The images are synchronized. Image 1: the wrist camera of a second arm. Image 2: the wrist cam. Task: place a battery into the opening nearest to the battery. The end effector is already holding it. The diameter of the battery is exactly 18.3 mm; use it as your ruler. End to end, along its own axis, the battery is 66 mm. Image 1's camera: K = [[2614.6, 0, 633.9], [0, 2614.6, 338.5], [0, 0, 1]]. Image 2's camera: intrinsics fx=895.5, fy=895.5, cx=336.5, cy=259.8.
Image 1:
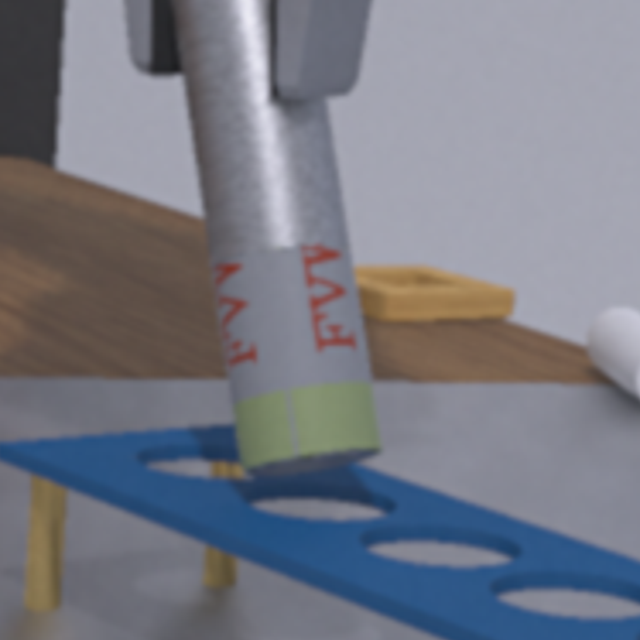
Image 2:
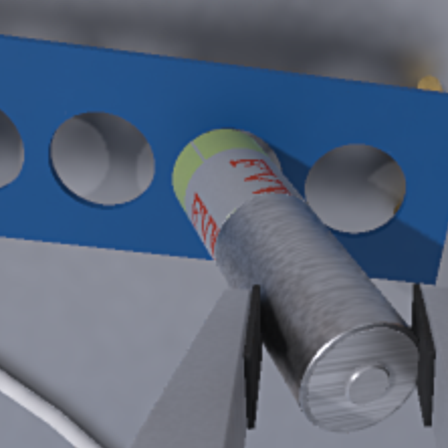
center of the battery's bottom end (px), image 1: (313,464)
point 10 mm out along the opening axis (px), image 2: (225,198)
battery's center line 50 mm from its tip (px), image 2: (321,318)
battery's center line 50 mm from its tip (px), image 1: (255,92)
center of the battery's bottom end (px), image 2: (219,173)
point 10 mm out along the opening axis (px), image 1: (325,426)
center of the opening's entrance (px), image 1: (319,500)
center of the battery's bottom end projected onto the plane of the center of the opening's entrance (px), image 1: (309,505)
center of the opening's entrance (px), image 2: (230,177)

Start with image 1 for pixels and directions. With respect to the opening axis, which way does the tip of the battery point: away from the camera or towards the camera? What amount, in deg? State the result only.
towards, 19°
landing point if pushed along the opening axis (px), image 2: (222,162)
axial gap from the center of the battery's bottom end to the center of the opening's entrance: 0.55 cm

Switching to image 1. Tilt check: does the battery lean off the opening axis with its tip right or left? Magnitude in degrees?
right, 13°

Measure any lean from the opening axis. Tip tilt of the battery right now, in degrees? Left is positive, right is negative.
-13°

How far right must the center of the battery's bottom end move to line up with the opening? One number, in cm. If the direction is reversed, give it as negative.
+0.12

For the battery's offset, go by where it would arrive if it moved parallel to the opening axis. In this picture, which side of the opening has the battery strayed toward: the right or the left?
It has strayed toward the left.
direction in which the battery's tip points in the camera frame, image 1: [0.17, 0.98, -0.13]
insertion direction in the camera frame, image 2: [-0.02, -0.48, 0.88]

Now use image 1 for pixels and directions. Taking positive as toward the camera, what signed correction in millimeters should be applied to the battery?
-3.2 mm
